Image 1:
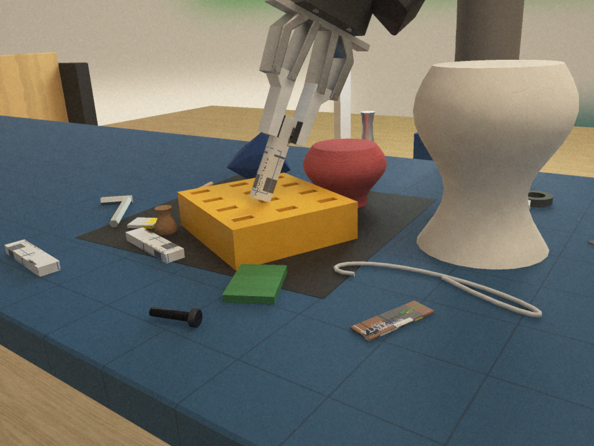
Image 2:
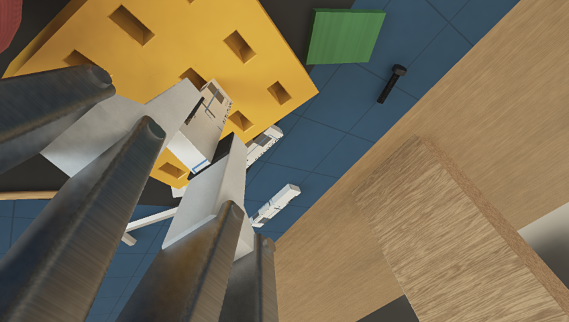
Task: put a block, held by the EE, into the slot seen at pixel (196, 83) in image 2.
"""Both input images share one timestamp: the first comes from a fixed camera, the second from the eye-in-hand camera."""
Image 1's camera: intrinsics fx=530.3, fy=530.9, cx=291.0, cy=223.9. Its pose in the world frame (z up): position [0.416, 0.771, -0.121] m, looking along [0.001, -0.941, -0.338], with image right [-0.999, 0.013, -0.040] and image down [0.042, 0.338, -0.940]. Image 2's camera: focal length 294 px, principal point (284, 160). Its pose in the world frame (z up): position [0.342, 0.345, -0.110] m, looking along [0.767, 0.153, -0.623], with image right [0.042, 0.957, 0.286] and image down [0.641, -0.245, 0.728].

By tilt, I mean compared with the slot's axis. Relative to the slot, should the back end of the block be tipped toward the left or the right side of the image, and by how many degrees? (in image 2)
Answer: Toward the right side, 13.3 degrees

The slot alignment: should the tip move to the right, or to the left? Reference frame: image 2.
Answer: left

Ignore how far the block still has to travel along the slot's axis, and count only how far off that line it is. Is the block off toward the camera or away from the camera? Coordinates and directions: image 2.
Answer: away from the camera

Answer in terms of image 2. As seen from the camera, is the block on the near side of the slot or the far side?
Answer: far

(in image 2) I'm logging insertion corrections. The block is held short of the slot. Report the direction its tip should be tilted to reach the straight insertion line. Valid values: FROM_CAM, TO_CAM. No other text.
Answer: TO_CAM

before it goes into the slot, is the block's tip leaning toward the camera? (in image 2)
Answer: no
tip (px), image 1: (259, 199)
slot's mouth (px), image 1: (268, 199)
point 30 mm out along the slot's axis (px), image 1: (266, 165)
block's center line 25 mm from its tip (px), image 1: (269, 171)
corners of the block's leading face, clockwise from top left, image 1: (249, 195), (265, 200), (269, 202), (253, 198)
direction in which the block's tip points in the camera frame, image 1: [-0.33, 0.94, 0.11]
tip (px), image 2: (218, 94)
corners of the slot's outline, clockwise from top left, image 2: (179, 77), (190, 67), (213, 88), (202, 96)
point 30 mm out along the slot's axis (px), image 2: (203, 118)
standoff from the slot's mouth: 3.6 mm
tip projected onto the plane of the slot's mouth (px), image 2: (217, 90)
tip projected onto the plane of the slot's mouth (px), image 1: (259, 203)

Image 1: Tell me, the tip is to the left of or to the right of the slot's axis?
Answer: left
